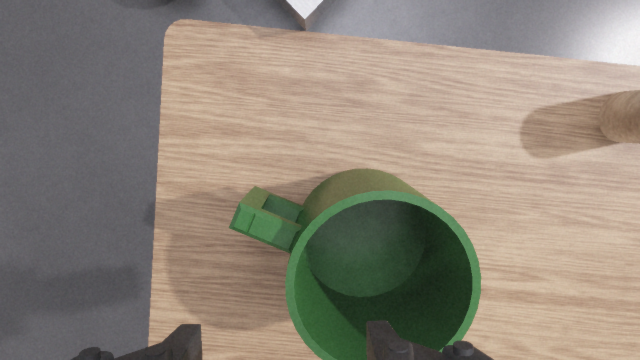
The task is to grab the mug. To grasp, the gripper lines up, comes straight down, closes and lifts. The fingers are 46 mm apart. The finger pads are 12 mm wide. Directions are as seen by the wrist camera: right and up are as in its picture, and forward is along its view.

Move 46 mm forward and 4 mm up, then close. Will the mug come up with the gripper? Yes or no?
No

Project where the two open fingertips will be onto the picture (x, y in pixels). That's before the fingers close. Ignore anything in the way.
[234, 289] and [355, 287]

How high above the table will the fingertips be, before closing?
88 mm

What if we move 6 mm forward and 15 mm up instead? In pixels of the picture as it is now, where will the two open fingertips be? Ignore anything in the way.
[206, 284] and [364, 281]

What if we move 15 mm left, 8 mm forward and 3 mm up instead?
[159, 323] and [314, 321]

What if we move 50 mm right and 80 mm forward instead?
[357, 280] and [458, 279]

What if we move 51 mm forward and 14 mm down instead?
[235, 333] and [353, 331]

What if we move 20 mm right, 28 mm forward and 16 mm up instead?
[283, 266] and [418, 264]

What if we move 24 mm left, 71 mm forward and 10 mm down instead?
[188, 307] and [293, 305]

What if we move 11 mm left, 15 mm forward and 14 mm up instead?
[178, 283] and [326, 280]
